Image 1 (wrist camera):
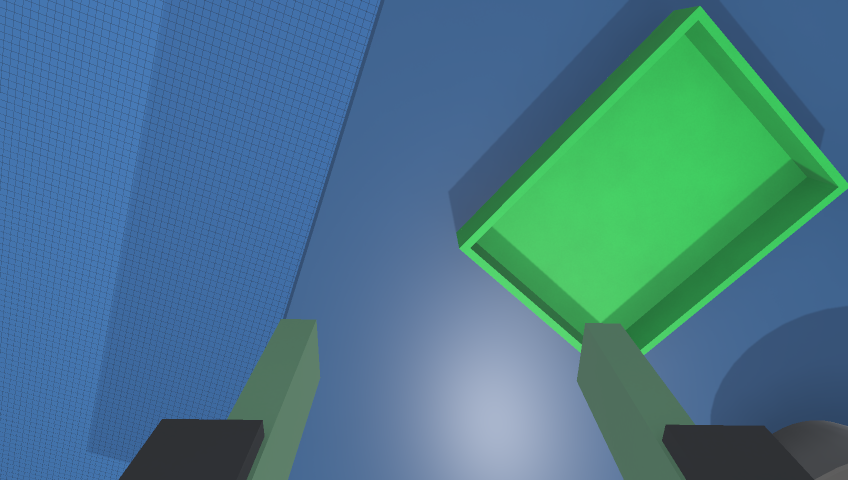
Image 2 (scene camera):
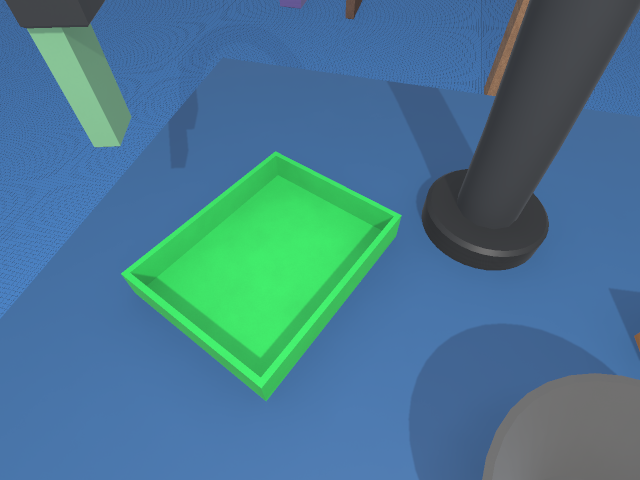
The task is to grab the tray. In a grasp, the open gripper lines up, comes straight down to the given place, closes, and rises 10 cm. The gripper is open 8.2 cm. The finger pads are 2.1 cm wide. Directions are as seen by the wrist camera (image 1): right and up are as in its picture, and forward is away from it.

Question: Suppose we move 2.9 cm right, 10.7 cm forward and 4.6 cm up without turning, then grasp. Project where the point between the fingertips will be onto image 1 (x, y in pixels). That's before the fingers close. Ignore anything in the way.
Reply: (494, 218)

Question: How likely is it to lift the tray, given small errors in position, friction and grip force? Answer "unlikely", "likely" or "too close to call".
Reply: likely
